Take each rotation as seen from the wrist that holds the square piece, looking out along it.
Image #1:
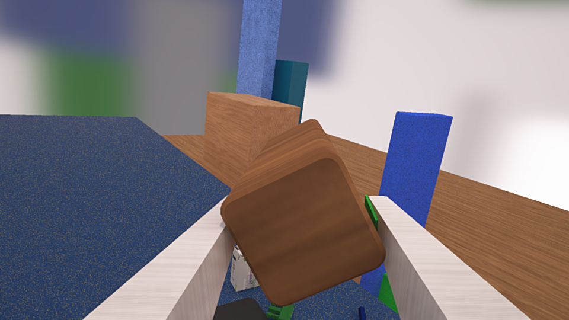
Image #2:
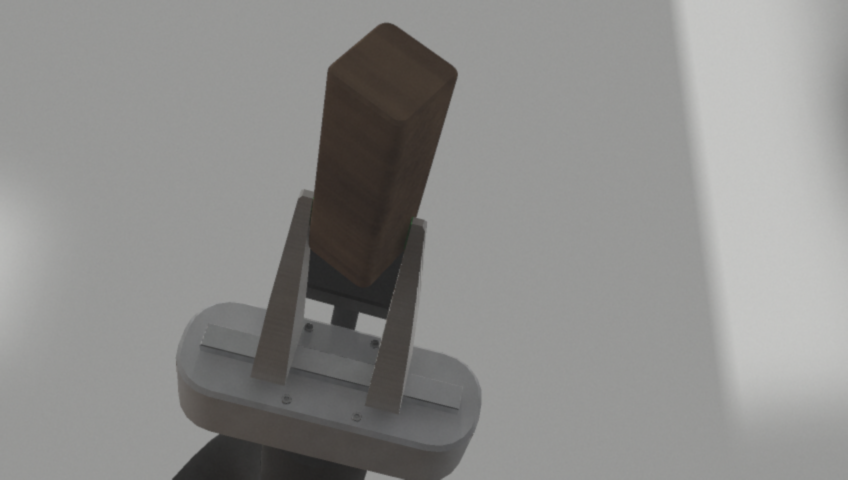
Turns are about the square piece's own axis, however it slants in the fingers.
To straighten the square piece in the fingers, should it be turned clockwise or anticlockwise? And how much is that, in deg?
26° clockwise
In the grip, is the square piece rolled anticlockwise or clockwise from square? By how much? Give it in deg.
26° anticlockwise
